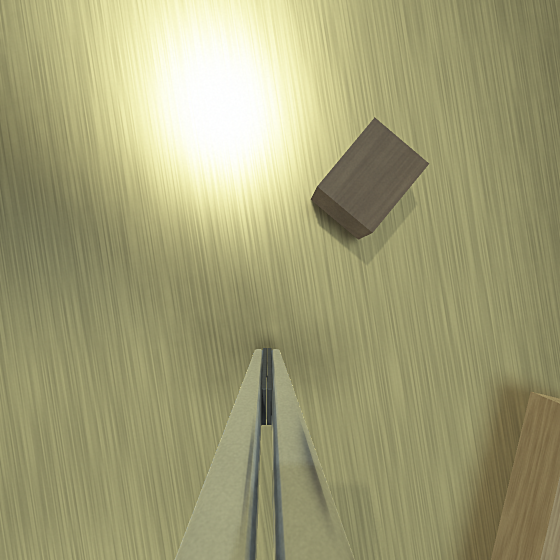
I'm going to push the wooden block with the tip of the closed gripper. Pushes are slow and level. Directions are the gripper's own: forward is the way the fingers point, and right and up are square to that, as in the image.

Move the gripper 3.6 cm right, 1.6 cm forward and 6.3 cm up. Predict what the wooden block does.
It slides along with almost no turn.
